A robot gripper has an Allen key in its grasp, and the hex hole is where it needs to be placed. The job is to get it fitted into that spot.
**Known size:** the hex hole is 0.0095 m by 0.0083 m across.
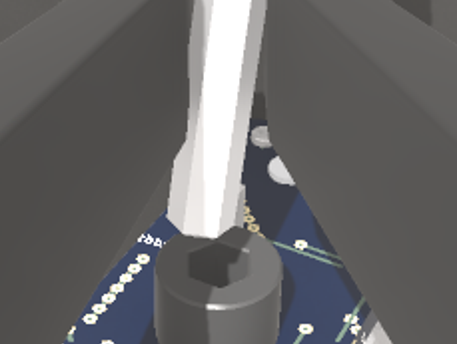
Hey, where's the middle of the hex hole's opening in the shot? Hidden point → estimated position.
(218, 262)

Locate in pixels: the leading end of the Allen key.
(199, 224)

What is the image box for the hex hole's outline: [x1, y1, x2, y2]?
[188, 241, 249, 285]

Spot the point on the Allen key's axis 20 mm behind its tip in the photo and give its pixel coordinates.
(219, 84)

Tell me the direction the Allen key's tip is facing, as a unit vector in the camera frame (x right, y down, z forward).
[-0.13, 0.94, 0.32]

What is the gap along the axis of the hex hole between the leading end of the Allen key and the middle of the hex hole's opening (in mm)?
9

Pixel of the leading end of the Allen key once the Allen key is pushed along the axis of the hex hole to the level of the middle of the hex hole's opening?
(198, 276)

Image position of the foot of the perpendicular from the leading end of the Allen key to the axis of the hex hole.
(220, 212)

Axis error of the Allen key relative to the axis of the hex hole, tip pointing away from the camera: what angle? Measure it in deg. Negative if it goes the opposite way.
-11.0

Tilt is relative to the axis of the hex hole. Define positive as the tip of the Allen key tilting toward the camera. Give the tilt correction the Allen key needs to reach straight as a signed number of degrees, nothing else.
-11.0

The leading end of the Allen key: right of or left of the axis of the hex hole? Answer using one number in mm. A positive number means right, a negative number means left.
-3

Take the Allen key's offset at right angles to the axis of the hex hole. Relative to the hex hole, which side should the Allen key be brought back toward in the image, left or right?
Right

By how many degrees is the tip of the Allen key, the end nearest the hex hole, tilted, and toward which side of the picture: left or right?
5.9° to the left

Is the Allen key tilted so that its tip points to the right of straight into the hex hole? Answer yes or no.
no

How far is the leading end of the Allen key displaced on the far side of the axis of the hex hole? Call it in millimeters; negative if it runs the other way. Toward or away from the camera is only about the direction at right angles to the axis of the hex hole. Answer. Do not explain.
-3
